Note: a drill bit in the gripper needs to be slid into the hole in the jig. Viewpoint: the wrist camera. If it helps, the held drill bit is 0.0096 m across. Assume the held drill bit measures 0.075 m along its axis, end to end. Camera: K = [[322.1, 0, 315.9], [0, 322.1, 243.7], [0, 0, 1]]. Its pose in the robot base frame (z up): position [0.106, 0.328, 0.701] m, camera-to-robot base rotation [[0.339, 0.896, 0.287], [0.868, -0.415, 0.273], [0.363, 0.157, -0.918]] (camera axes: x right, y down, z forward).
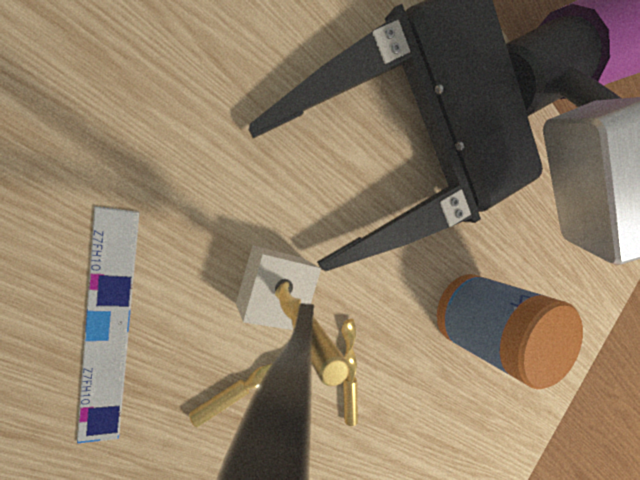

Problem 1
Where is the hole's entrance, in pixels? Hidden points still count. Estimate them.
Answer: (284, 287)
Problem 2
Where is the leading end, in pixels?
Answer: (281, 289)
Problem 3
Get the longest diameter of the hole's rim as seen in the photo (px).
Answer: 19 px
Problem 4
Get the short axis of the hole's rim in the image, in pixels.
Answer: 17 px
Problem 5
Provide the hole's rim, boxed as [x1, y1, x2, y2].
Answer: [274, 278, 293, 297]
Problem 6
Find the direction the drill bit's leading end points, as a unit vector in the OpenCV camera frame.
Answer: [-0.31, -0.19, 0.93]
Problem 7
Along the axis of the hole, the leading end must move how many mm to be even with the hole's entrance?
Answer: 1.9 mm
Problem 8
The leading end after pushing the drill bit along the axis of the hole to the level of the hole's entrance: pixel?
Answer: (280, 288)
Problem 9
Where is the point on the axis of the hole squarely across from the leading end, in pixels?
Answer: (285, 289)
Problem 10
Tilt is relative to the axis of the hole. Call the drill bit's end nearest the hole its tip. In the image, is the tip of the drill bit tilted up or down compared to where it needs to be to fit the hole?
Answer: up
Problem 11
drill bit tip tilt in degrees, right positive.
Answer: 3
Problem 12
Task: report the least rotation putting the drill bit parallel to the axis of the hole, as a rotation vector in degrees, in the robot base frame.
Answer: [-4, -1, 0]
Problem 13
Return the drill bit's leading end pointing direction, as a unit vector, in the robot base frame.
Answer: [-0.01, 0.07, -1.00]
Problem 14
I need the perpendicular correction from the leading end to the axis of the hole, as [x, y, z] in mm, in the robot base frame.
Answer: [0.6, 1.6, 0.0]
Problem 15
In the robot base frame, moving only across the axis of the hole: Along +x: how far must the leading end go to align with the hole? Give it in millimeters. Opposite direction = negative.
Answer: +0.6
